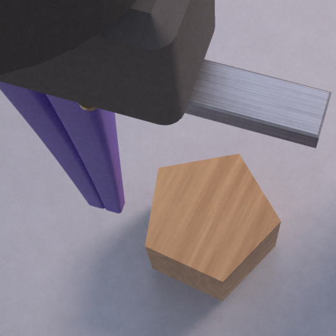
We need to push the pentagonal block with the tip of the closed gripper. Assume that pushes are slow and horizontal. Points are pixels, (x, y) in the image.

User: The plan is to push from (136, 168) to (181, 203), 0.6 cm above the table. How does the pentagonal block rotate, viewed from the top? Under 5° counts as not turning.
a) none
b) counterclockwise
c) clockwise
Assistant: a
